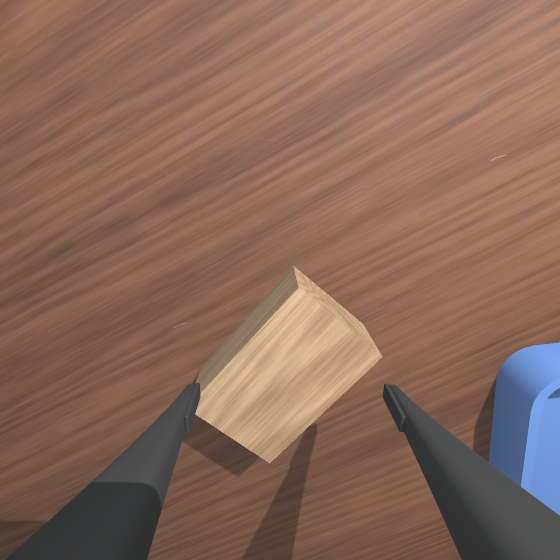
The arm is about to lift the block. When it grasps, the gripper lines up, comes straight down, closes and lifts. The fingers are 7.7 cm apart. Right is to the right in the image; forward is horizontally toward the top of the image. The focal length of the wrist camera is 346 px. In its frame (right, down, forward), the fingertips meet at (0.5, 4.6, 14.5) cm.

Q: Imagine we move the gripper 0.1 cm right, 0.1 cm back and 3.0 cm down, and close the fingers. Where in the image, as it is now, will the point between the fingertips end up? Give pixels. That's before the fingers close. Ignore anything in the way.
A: (290, 355)

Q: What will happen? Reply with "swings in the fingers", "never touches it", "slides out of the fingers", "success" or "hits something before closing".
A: success

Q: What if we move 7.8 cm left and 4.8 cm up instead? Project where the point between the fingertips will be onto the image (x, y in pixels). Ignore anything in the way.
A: (27, 497)

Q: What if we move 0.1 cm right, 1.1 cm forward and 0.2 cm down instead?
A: (295, 363)

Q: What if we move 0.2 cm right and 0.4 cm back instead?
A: (297, 398)
